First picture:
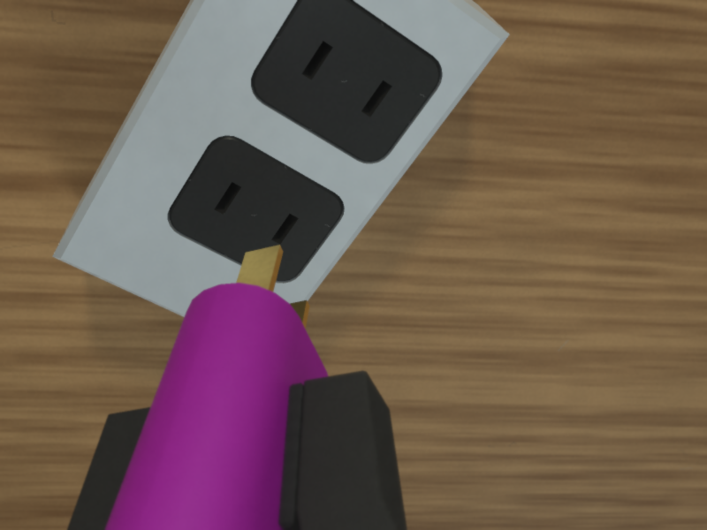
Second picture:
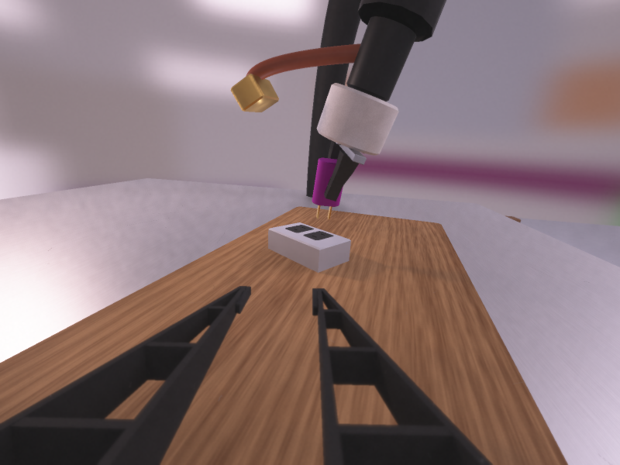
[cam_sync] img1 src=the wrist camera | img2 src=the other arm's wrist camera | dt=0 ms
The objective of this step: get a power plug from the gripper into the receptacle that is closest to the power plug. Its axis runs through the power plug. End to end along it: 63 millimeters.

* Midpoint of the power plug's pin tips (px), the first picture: [278, 278]
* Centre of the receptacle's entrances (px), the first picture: [256, 214]
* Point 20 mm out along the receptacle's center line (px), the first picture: [254, 268]
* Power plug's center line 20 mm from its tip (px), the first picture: [258, 362]
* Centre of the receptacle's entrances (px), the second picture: [318, 235]
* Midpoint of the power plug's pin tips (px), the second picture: [322, 218]
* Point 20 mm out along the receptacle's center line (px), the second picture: [319, 217]
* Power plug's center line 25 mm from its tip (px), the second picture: [326, 196]
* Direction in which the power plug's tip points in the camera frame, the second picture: [-0.15, 0.87, 0.47]
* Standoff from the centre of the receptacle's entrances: 19.1 mm
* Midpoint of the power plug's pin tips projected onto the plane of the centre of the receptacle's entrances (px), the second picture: [321, 234]
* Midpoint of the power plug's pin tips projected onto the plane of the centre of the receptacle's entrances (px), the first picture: [278, 226]
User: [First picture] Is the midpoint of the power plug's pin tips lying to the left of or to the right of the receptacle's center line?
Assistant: Right
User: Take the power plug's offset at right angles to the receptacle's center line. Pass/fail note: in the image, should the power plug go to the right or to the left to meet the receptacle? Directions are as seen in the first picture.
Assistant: To the left
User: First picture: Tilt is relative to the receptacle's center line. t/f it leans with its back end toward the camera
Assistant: false
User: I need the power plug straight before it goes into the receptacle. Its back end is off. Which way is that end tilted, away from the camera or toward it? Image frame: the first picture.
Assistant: Away from the camera.
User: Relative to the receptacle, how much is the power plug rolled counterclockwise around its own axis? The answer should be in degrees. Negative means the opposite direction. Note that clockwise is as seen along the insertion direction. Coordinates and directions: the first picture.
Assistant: -37
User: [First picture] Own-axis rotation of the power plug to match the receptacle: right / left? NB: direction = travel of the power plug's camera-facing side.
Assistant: Left
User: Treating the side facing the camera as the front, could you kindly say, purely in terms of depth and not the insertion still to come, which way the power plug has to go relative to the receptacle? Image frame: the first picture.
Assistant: Toward the front
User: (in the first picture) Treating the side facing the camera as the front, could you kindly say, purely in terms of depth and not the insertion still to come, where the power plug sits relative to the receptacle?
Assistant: Behind it
